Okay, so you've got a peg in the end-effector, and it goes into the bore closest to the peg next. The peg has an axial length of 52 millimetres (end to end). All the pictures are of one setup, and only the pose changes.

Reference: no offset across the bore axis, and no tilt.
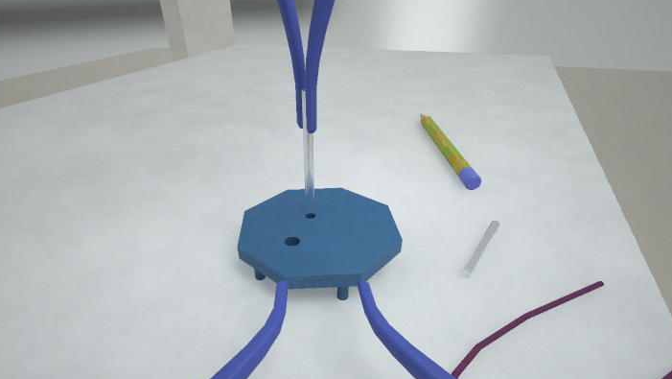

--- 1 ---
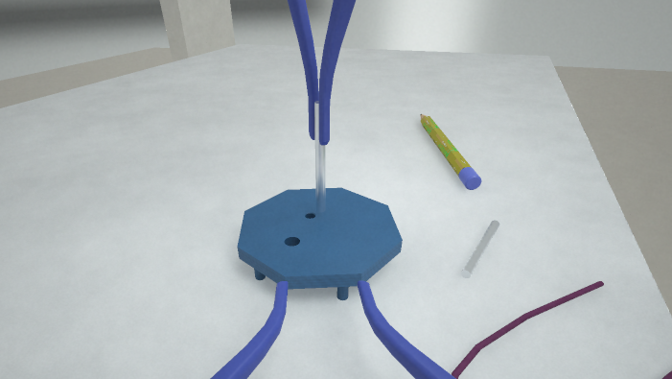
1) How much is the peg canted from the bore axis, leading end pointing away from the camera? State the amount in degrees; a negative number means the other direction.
0
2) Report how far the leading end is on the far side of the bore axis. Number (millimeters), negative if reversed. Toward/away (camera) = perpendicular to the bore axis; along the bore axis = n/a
-3.2
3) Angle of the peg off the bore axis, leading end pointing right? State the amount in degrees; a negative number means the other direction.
0
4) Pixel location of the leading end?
(320, 210)
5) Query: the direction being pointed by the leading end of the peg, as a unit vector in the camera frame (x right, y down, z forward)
[0.03, 0.82, 0.57]

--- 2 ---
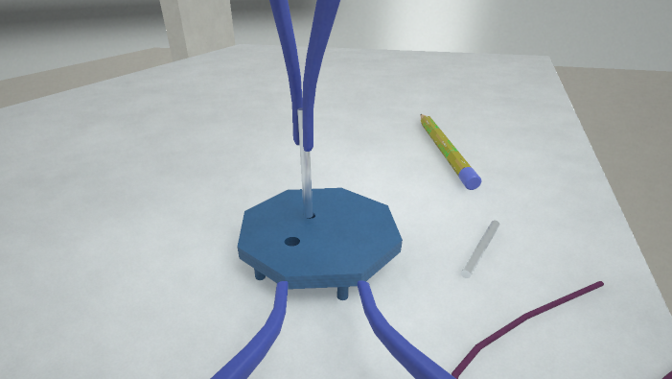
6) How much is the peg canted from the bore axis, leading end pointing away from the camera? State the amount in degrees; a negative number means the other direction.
-2
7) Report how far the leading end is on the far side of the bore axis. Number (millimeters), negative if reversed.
-3.3
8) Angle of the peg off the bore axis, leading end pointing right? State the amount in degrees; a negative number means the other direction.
1
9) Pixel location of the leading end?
(308, 215)
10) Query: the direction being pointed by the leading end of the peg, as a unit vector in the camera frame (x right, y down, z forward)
[0.04, 0.84, 0.55]

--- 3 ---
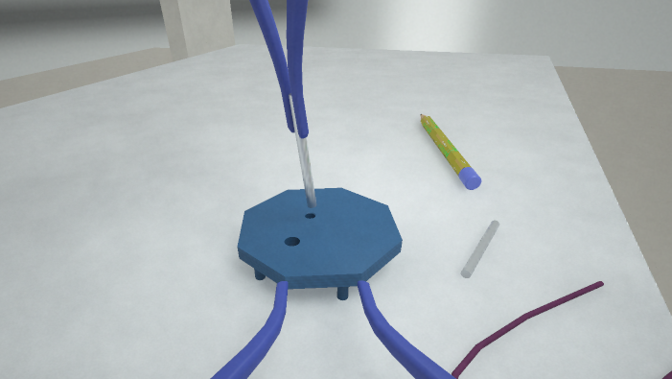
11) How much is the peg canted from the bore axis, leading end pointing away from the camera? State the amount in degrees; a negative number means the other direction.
-1
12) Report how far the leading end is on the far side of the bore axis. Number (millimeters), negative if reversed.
-6.4
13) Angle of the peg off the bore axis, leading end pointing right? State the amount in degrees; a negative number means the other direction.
7
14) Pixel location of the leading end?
(312, 205)
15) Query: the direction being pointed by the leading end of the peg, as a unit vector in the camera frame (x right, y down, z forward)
[0.15, 0.83, 0.55]

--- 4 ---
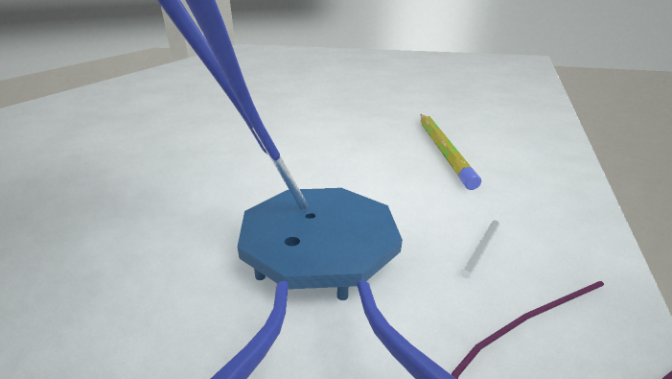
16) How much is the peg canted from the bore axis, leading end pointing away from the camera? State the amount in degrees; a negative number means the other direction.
13
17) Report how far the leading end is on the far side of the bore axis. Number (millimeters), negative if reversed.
6.2
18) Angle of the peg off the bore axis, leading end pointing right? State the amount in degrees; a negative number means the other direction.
21
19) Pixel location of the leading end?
(304, 206)
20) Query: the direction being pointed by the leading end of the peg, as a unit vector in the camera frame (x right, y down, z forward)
[0.38, 0.61, 0.69]
